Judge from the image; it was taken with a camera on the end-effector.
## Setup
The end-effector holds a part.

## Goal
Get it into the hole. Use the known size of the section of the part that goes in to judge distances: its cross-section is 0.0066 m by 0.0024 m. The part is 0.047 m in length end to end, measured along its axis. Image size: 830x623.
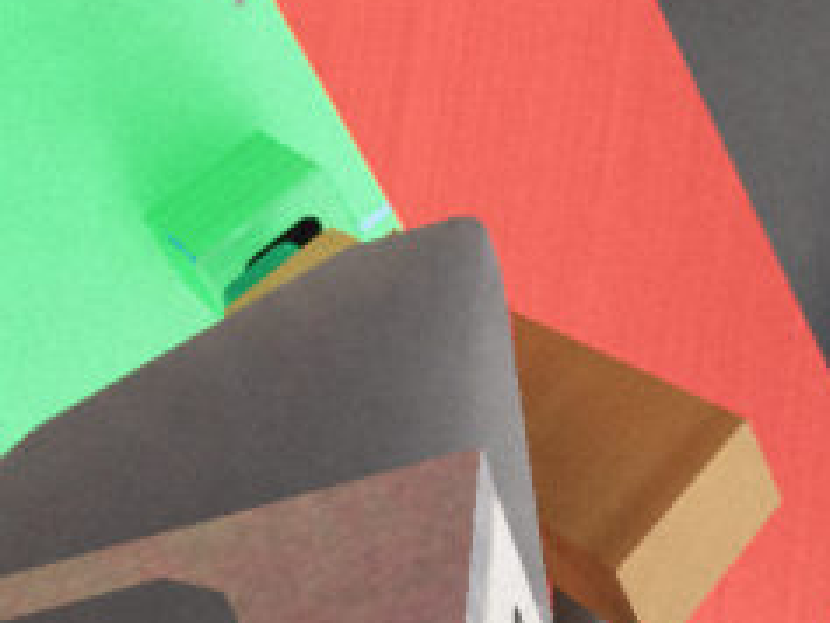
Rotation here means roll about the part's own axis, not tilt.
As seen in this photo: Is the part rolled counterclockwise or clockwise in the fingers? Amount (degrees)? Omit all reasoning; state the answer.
counterclockwise, 6°
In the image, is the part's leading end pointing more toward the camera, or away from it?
away
